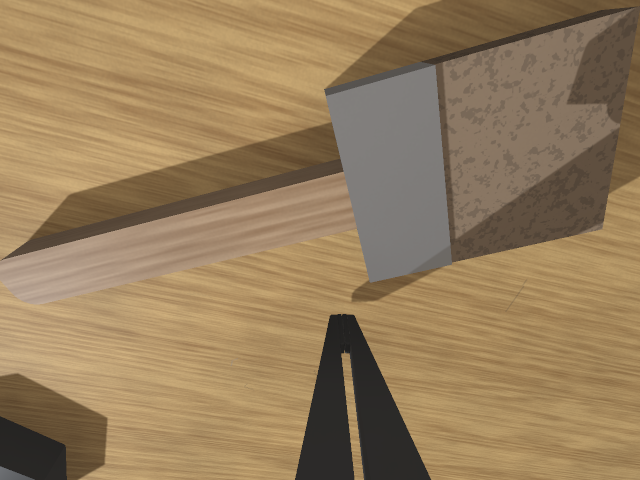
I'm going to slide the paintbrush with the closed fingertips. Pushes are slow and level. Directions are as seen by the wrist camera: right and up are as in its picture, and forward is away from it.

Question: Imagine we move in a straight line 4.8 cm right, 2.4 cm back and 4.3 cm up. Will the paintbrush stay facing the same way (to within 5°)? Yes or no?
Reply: No

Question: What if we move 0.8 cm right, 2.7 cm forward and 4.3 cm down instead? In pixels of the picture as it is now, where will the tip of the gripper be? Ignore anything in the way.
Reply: (356, 400)
